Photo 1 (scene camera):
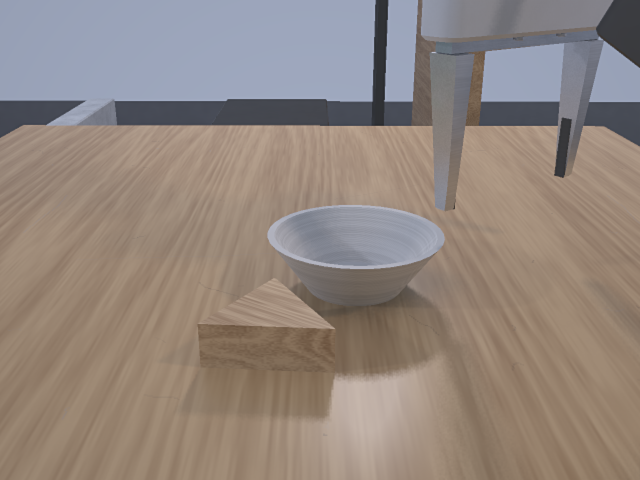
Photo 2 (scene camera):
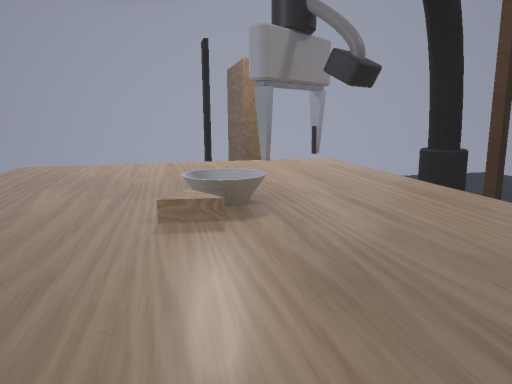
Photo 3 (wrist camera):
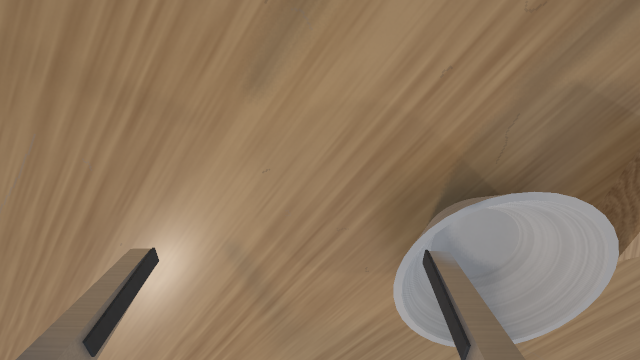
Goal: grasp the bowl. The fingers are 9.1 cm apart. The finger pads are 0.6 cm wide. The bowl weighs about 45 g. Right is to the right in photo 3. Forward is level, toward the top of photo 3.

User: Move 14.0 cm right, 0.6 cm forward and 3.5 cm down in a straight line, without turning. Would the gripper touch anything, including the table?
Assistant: Yes.
